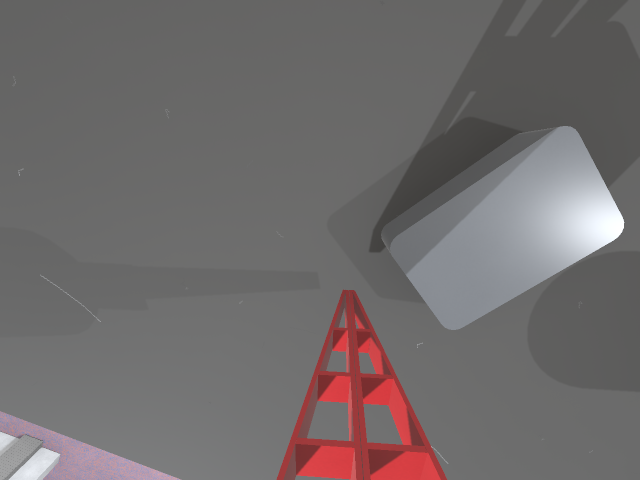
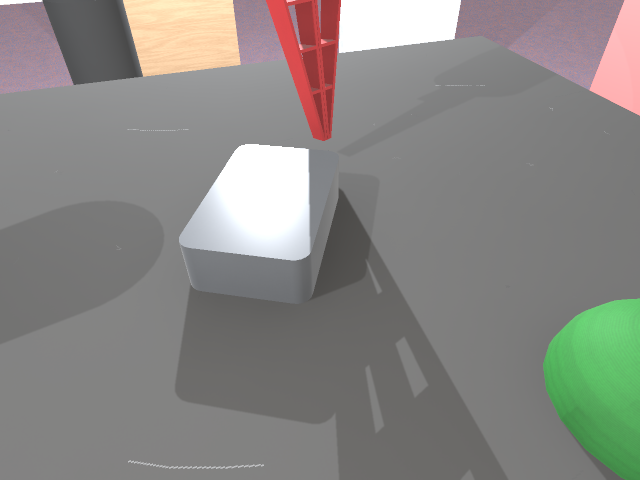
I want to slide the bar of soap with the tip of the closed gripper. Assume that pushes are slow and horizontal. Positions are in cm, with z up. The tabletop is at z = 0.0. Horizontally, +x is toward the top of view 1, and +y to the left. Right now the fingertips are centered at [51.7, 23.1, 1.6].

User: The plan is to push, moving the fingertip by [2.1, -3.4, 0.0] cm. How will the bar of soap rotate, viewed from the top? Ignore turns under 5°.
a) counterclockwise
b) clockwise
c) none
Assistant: c

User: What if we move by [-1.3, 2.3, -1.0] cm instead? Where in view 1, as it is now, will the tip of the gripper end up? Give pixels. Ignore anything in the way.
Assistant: [304, 309]

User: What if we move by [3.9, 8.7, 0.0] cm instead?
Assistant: [168, 219]

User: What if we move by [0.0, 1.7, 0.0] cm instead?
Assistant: [314, 297]

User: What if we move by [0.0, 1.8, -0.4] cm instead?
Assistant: [312, 293]
